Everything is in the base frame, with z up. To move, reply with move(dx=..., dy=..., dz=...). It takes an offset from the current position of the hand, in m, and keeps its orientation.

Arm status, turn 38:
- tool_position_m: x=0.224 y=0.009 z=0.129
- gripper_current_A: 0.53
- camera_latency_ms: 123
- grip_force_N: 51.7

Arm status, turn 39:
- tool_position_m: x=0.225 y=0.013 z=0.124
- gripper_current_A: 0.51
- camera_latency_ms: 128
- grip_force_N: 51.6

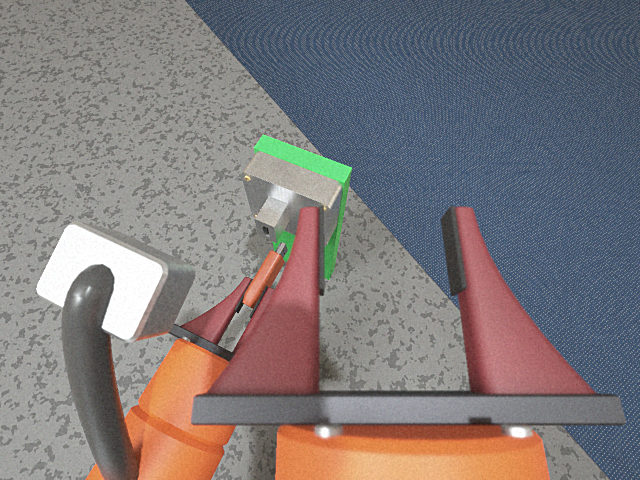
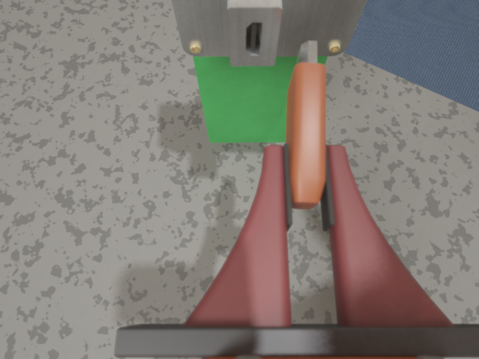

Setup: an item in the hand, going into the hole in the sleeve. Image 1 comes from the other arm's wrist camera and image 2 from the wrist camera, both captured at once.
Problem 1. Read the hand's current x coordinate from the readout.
0.225
